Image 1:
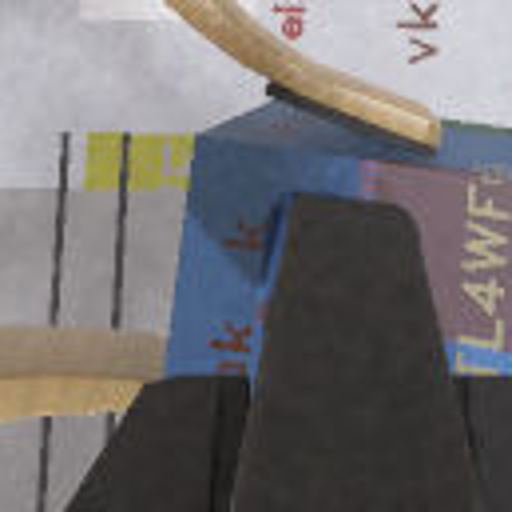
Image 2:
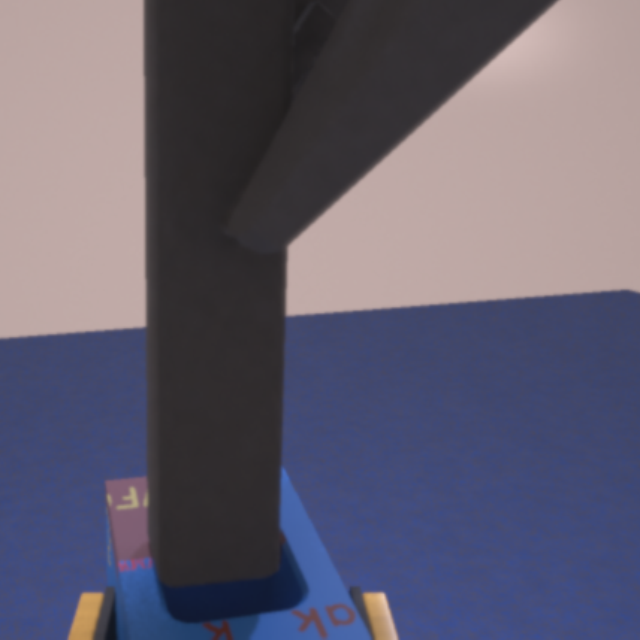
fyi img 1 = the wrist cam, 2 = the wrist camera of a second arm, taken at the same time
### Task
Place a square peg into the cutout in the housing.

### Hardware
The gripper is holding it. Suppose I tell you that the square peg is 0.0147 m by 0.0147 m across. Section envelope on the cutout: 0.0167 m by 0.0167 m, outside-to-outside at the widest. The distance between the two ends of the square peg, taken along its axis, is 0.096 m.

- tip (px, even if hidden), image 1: (345,268)
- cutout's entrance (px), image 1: (337,282)
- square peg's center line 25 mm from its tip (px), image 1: (345,337)
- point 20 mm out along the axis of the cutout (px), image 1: (305,328)
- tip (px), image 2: (210,554)
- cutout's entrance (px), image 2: (225,565)
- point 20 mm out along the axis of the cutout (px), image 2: (231,426)
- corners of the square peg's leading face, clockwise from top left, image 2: (152,533), (249,524), (274,576), (166,588)
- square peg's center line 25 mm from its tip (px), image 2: (212,363)
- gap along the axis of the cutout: 1.2 mm
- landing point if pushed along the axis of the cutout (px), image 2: (210,562)
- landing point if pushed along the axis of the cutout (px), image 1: (347,266)
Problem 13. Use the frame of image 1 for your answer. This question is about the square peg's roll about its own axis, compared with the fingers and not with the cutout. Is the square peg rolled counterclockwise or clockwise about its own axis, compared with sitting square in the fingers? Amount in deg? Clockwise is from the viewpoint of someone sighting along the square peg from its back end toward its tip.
7° clockwise
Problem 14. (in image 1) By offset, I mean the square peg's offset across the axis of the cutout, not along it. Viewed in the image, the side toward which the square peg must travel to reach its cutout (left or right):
Left
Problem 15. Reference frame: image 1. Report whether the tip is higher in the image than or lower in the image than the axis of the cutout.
higher
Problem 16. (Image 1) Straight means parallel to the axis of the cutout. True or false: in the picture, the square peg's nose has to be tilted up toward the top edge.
False
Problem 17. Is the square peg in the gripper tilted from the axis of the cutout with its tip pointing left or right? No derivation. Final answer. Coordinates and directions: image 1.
left
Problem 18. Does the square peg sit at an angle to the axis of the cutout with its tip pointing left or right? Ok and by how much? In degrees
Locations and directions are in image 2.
1° right
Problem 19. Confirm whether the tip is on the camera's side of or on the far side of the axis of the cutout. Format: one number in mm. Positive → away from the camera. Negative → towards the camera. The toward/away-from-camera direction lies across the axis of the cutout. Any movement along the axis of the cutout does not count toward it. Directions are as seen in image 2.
+0.5
